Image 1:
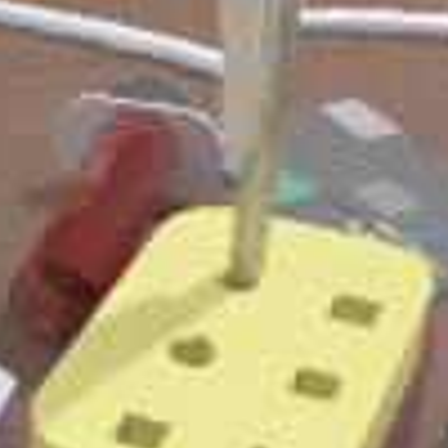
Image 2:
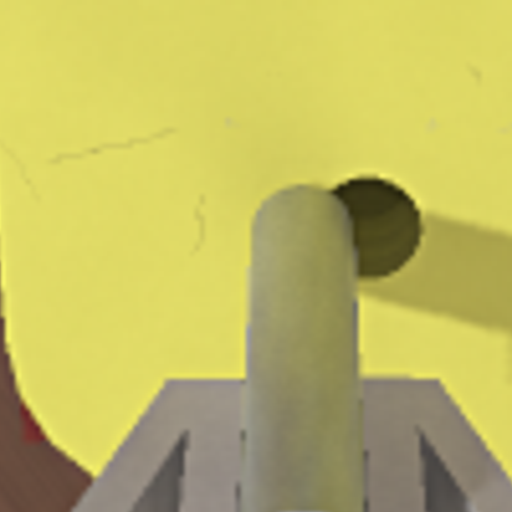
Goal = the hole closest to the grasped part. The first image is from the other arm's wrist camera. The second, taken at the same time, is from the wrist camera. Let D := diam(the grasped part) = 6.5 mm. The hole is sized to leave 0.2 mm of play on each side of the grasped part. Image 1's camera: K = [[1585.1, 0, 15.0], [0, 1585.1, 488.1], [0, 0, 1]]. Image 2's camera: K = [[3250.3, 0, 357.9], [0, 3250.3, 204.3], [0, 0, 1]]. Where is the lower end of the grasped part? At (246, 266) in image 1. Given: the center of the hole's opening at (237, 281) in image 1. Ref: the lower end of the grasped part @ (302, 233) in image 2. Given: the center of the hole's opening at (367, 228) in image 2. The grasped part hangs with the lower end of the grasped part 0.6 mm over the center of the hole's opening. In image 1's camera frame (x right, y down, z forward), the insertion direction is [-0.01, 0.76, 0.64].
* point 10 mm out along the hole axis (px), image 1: (244, 230)
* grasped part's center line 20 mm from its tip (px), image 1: (259, 163)
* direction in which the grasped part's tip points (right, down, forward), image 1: [-0.01, 0.76, 0.64]
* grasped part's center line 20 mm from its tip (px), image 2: (302, 346)
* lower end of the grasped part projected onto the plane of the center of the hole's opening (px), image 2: (302, 230)
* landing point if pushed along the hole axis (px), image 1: (245, 269)

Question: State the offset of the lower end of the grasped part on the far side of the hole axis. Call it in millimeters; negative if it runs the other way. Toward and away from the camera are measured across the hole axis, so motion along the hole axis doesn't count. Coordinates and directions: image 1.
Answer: 4

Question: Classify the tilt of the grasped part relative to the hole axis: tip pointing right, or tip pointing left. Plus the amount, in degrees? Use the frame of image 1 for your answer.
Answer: 0°

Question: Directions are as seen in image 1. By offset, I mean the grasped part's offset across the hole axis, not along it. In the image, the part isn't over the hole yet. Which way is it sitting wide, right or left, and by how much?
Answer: Right, 1 mm

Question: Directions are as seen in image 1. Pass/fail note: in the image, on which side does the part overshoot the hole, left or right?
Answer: Right

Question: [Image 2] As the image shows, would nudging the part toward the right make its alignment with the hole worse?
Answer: No

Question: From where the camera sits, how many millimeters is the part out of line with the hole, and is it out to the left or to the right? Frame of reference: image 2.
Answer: 4 mm, to the left
